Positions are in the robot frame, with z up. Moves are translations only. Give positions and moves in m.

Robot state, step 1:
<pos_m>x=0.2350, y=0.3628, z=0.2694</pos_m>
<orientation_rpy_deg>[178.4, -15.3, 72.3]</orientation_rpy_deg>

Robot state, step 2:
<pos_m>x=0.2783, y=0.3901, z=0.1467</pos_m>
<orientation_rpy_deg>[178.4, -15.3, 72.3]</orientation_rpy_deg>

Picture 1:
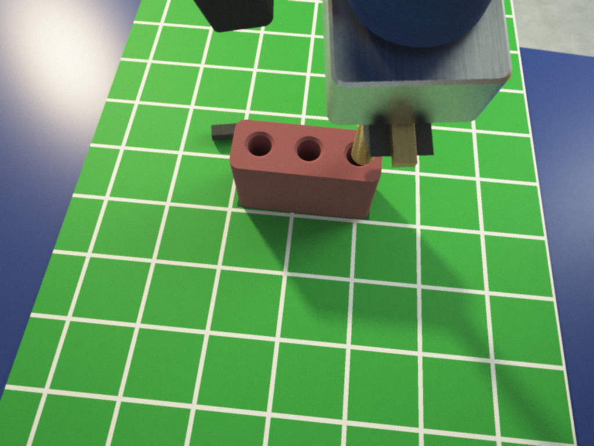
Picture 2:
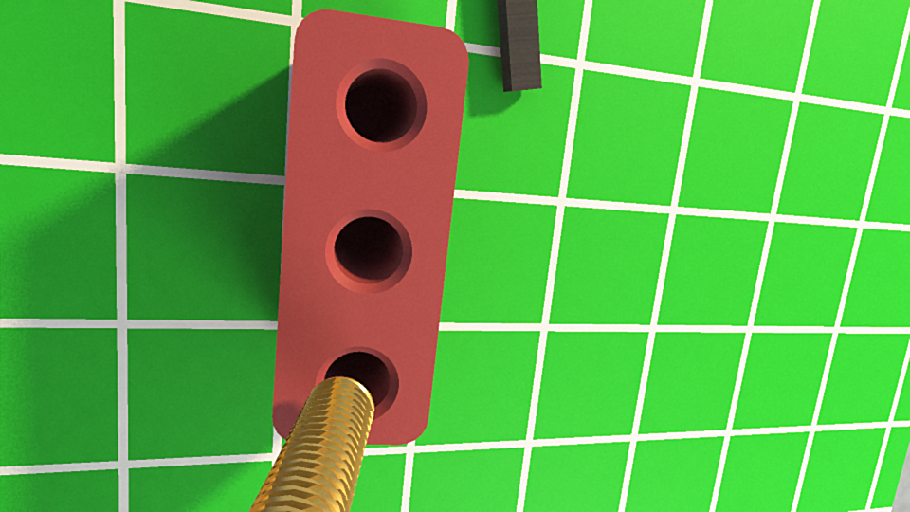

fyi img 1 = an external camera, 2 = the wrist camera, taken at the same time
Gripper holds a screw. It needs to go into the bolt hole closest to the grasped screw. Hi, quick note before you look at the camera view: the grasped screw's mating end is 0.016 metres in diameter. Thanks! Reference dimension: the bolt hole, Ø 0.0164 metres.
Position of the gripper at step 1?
x=0.2350, y=0.3628, z=0.2694
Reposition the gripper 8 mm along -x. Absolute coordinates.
x=0.2703, y=0.3901, z=0.1467
